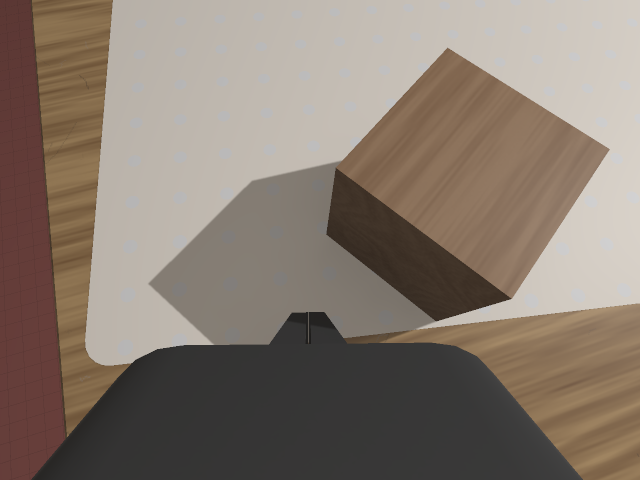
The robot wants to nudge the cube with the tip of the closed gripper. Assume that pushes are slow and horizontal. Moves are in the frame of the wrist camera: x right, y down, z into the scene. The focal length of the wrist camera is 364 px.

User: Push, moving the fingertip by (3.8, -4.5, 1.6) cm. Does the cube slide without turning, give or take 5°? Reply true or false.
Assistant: false
